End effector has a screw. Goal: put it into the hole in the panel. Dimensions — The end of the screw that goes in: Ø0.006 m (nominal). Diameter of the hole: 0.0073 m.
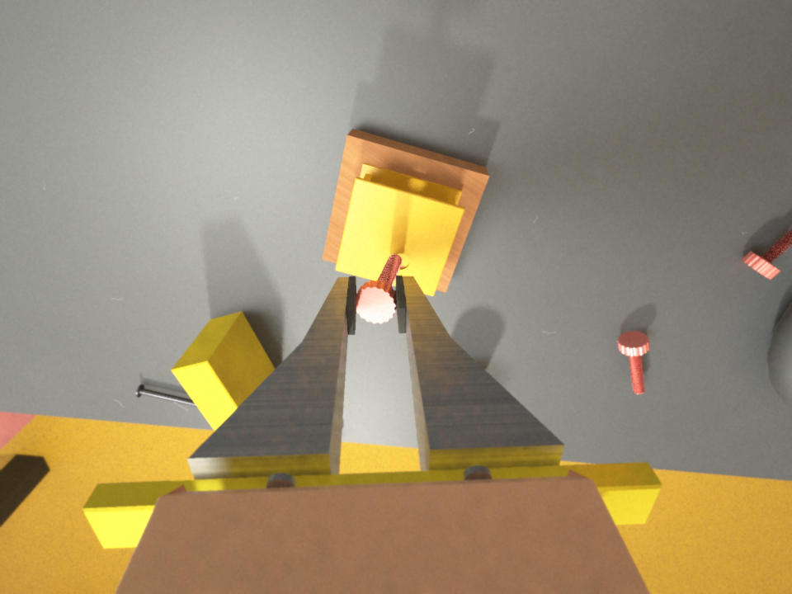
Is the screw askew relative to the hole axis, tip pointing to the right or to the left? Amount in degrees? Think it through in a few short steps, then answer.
Tip at (395, 260)
30 mm back along its center line: (378, 297)
If it were straight, that would be at (389, 297)
The difference has a component of 10.6 px to the left
At about 2.88 px/mm, that's 10.6 / 2.88 = 3.7 mm
Its tail end leans asin(3.7 / 30) = 7° that way, so its tip points to the right
Answer: right, 7°

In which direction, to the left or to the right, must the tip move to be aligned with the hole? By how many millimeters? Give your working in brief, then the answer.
Tip at (395, 260), hole at (400, 261)
Gap along the axis ≈ 2.2 mm
Pushed straight in, it lands at (395, 257)
Its miss has a component of 5.7 px to the left
Scale that way ≈ 2.45 px/mm
Offset = 5.7 / 2.45 = 2.3 mm
Answer: right, 2.3 mm

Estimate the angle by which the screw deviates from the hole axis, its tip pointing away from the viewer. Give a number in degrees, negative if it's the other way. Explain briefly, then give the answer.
Tip at (395, 260)
30 mm back along its center line: (378, 297)
If it were straight, that would be at (389, 297)
The difference has a component of 1.4 px away from the viewer
At about 2.48 px/mm, that's 1.4 / 2.48 = 0.6 mm
Its tail end leans asin(0.6 / 30) = 1° that way, so its tip points toward the viewer
Answer: -1

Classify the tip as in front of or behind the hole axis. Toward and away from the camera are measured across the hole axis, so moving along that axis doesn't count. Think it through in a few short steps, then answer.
Tip at (395, 260), hole at (400, 261)
Gap along the axis ≈ 2.2 mm
Pushed straight in, it lands at (395, 257)
Its miss has a component of 2.9 px toward the viewer
Scale that way ≈ 2.21 px/mm
Offset = 2.9 / 2.21 = 1.3 mm
Answer: in front
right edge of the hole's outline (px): (409, 263)
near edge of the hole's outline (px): (402, 253)
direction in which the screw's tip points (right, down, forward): [0.19, -0.50, 0.85]
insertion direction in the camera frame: [0.07, -0.50, 0.86]
